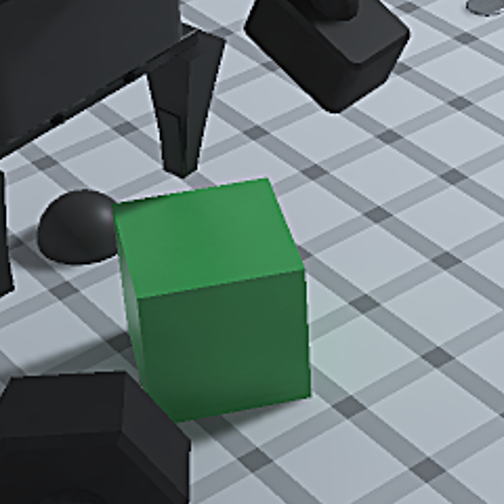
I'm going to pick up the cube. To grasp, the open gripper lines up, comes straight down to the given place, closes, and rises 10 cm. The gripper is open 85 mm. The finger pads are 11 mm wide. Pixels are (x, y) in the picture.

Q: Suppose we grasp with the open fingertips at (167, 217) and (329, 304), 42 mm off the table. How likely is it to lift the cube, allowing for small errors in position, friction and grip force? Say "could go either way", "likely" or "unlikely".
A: could go either way
